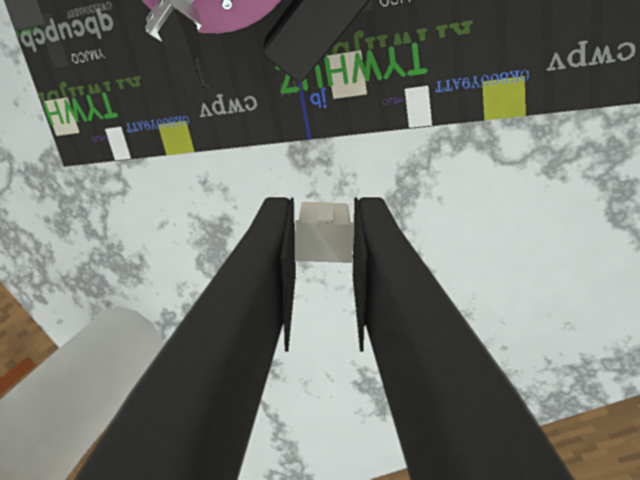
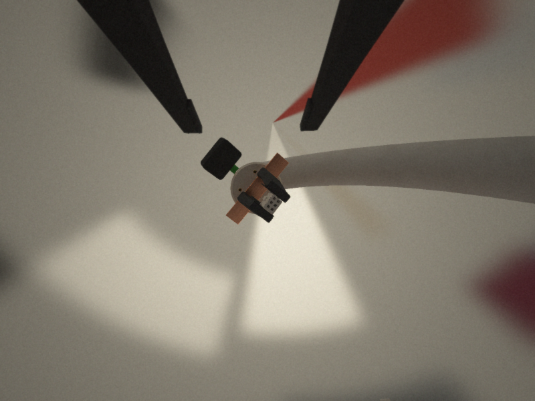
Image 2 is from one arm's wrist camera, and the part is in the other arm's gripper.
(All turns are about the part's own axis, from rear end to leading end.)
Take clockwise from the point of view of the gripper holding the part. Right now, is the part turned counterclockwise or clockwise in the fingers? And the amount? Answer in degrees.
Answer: clockwise, 2°
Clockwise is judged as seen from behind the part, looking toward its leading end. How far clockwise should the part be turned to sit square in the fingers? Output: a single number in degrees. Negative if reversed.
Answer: -2
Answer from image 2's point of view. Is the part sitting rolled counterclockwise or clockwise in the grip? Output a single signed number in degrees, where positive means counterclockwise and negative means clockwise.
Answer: 2
